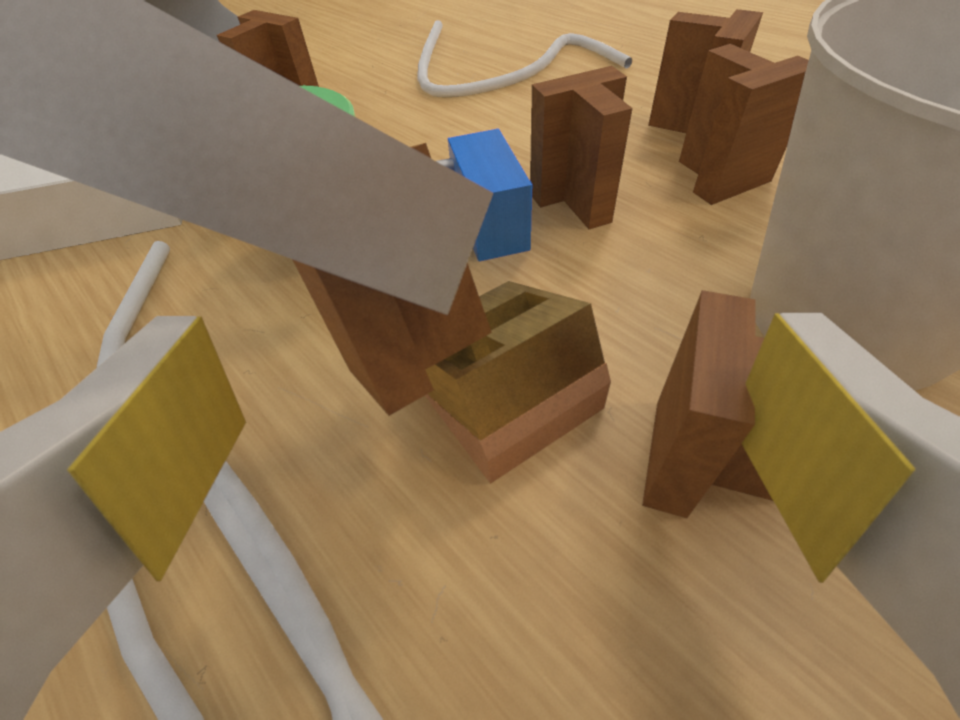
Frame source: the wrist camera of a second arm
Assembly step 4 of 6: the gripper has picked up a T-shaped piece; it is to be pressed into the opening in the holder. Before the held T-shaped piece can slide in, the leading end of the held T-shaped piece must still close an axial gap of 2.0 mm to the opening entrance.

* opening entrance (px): (486,321)
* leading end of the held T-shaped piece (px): (426,358)
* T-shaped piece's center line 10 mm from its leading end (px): (409,317)
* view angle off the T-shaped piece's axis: 66°
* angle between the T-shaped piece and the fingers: 46°
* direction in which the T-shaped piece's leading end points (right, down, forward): [0.31, 0.84, 0.44]
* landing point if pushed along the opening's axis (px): (429,366)

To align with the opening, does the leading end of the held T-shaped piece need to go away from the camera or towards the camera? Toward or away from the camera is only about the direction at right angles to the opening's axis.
away

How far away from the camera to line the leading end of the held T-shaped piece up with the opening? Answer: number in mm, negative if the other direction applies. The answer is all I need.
11.8
